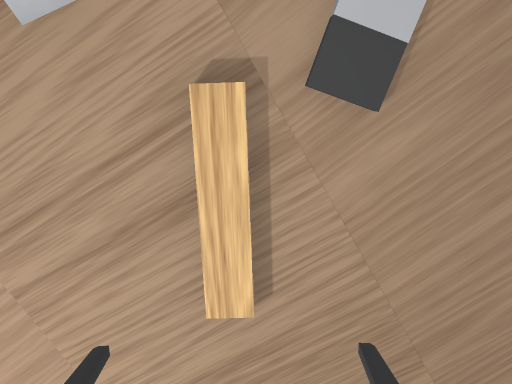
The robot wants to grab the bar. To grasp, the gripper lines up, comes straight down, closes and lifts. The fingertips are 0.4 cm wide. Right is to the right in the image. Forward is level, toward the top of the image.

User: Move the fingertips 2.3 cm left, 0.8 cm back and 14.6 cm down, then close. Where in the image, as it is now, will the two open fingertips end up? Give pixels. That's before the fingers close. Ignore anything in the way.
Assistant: (153, 229) and (274, 227)

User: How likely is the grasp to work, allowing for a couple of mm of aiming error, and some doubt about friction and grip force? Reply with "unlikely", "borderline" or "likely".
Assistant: likely

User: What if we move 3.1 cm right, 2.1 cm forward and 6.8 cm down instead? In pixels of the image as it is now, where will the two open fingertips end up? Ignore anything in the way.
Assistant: (214, 228) and (386, 226)

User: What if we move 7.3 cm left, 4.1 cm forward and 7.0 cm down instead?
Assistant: (10, 190) and (184, 188)

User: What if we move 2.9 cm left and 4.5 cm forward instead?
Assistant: (8, 233) and (279, 229)

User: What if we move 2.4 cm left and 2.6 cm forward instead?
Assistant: (31, 285) and (292, 282)

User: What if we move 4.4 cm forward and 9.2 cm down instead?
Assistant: (163, 176) and (321, 173)

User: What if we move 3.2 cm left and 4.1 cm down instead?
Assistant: (74, 291) and (266, 289)

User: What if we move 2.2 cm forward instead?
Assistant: (103, 294) and (362, 291)
